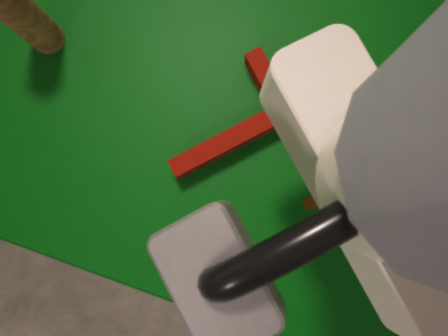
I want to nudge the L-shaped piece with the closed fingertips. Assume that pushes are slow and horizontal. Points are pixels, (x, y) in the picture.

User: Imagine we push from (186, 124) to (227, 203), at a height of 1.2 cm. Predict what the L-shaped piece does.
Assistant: It slides, and turns counterclockwise by about 40° (seen from above).
